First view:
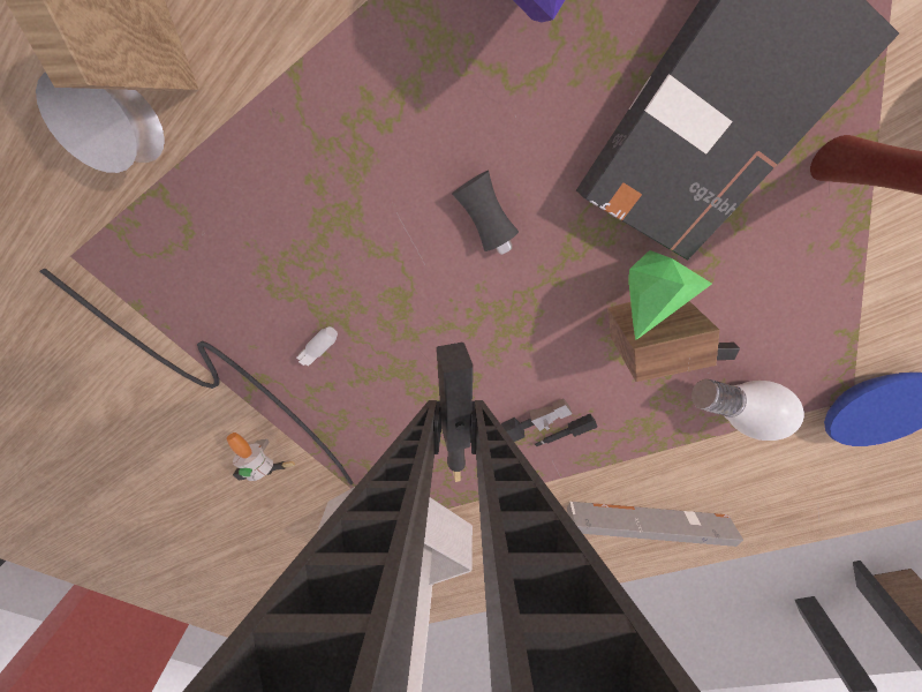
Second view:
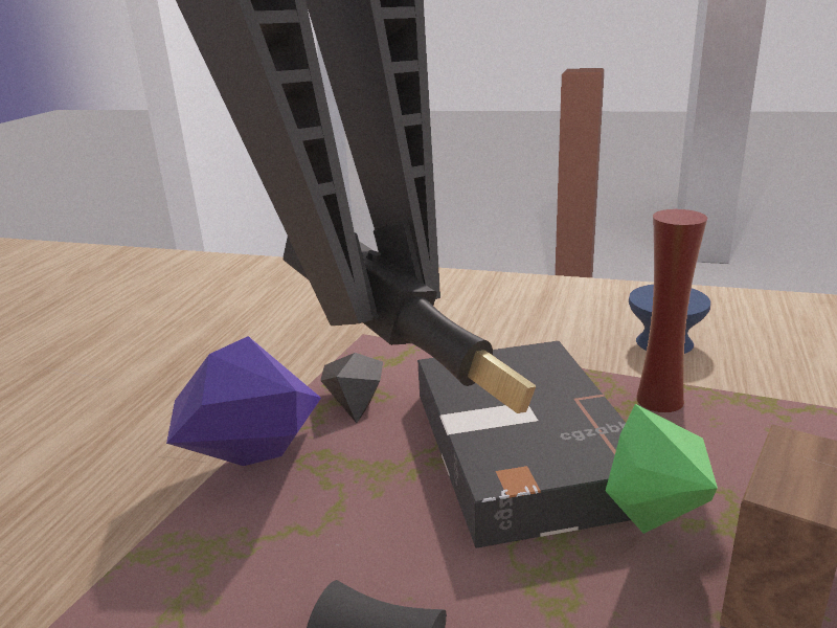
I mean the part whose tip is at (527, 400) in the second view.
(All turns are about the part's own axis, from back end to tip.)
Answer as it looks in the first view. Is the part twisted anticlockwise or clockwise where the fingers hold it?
Anticlockwise
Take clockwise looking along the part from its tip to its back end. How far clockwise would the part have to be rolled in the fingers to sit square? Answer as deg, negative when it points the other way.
-15
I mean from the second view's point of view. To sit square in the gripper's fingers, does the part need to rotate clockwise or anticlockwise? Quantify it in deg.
15° anticlockwise
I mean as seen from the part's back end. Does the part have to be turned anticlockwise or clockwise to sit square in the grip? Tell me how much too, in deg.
15° clockwise
